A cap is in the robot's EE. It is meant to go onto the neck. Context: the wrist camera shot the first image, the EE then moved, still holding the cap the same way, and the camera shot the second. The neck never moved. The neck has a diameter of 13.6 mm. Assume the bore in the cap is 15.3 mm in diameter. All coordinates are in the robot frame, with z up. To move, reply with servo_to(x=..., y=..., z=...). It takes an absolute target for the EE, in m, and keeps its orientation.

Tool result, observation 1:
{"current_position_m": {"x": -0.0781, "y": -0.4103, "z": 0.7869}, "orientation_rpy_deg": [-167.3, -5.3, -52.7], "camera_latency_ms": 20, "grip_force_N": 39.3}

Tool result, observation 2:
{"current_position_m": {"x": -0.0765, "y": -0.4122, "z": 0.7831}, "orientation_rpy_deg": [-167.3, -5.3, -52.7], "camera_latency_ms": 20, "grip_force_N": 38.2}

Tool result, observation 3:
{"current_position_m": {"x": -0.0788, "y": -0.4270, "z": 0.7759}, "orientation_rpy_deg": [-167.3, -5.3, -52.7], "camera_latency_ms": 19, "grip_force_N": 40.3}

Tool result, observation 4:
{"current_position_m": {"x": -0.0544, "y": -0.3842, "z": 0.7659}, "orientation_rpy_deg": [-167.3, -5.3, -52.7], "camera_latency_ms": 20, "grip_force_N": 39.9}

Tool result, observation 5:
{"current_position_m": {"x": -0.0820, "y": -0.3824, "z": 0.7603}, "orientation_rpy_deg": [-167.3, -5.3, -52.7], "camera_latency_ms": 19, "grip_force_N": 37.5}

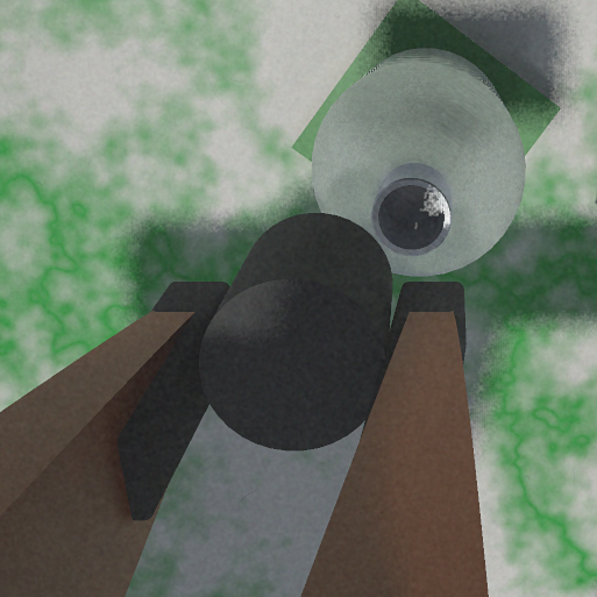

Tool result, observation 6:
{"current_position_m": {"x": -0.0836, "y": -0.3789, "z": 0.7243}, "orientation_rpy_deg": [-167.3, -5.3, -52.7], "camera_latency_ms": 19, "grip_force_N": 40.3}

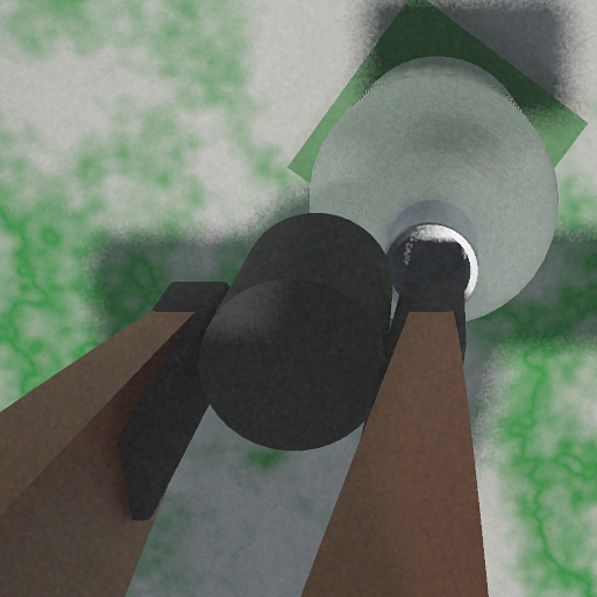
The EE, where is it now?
{"x": -0.0836, "y": -0.3789, "z": 0.7243}

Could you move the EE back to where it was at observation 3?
servo_to(x=-0.0788, y=-0.4270, z=0.7759)
